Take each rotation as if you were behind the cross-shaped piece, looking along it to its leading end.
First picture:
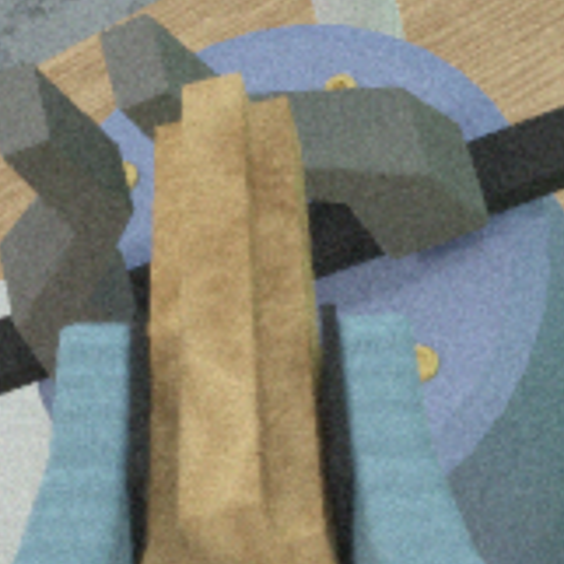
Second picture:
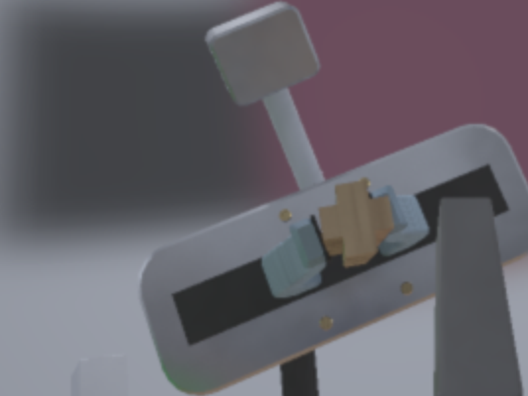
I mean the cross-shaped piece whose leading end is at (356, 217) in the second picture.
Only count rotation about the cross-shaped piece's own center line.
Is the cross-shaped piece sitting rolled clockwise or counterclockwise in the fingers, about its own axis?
counterclockwise
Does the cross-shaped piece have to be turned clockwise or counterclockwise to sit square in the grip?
clockwise
